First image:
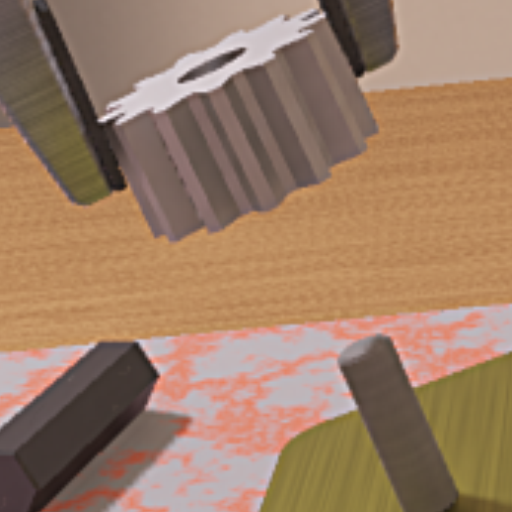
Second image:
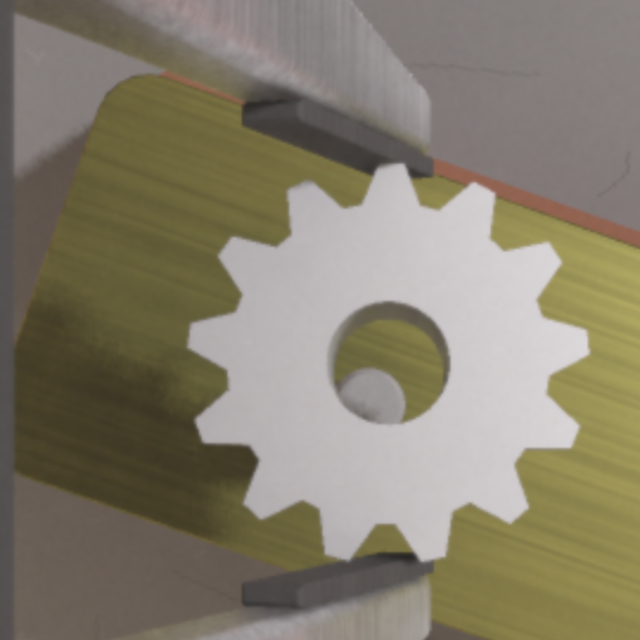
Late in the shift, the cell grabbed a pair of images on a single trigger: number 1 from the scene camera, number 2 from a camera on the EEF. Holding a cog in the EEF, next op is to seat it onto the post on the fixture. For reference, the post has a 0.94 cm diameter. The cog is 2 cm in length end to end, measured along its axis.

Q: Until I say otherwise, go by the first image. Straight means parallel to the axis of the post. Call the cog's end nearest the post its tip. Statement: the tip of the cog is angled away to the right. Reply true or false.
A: true

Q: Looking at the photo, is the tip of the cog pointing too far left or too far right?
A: It's pointing too far right.

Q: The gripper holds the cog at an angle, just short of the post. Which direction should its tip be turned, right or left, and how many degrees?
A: Left, 1.5 degrees

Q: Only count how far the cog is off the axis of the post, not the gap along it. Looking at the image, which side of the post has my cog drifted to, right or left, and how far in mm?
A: Left, 3.3 mm

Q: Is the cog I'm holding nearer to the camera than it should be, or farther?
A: It's farther than it should be.

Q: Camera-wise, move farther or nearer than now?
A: Nearer
